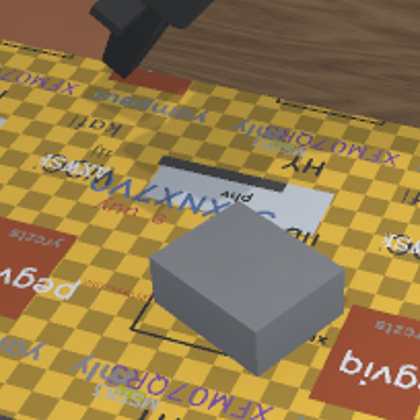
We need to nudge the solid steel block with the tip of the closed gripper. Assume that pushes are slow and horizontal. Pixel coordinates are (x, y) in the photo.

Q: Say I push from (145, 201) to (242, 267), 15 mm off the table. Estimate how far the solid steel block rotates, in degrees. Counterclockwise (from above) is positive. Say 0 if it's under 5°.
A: -9
